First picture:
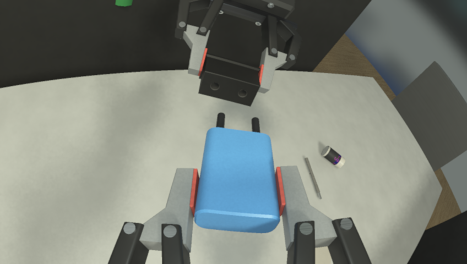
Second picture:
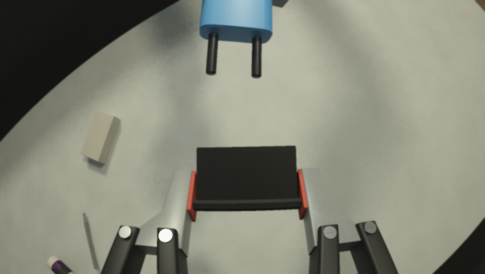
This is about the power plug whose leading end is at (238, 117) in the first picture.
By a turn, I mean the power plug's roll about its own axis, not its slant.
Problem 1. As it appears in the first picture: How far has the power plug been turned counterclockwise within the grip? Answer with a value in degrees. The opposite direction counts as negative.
-10
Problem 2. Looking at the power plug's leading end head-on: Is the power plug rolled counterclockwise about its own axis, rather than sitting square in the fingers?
Yes
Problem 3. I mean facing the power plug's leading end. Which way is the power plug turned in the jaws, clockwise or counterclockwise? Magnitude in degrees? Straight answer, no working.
Counterclockwise, 10 deg
